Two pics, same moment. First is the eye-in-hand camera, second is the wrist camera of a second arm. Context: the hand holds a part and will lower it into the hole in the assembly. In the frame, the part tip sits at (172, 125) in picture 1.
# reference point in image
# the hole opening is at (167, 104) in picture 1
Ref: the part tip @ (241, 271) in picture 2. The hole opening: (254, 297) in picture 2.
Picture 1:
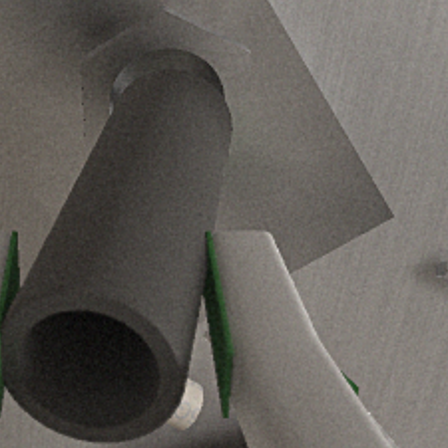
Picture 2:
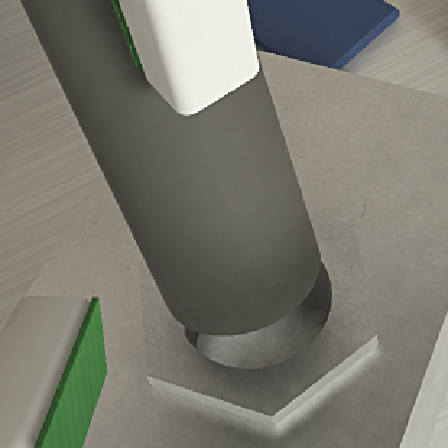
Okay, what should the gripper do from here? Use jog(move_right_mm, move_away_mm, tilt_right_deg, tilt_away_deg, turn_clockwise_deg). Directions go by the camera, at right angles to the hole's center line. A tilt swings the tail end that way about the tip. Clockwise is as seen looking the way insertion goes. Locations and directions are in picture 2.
jog(1.0, 0.5, 6, -13, 0)
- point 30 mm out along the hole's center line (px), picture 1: (184, 164)
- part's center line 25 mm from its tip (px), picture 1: (153, 180)
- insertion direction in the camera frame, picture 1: [-0.05, -0.41, 0.91]
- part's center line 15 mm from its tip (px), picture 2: (214, 201)
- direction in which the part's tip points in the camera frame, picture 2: [0.19, 0.70, 0.68]
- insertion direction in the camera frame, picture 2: [0.04, 0.57, 0.82]
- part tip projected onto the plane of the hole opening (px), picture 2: (248, 301)
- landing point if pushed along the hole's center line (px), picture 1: (167, 109)
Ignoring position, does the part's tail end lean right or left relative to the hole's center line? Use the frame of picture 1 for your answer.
left
